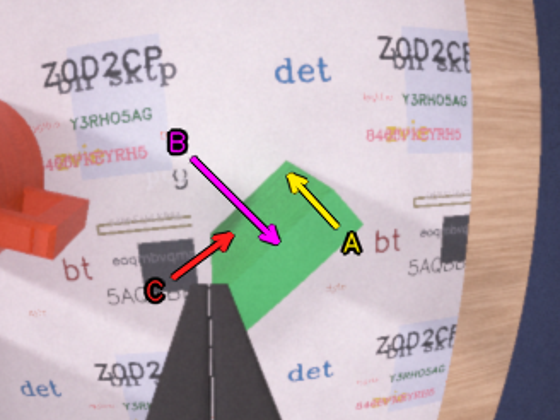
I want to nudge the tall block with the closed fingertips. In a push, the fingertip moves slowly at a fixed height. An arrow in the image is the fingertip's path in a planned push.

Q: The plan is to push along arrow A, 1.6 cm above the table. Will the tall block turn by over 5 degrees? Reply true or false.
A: true
